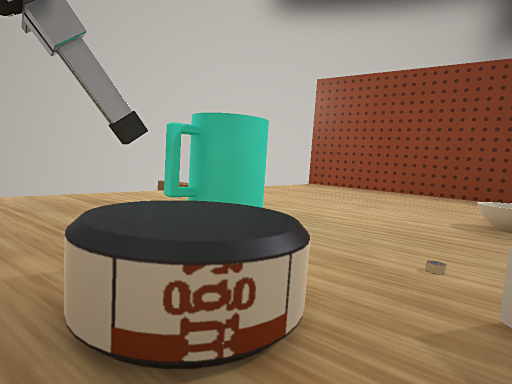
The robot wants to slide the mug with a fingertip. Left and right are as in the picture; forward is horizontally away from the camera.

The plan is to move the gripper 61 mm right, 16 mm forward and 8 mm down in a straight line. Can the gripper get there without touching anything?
No
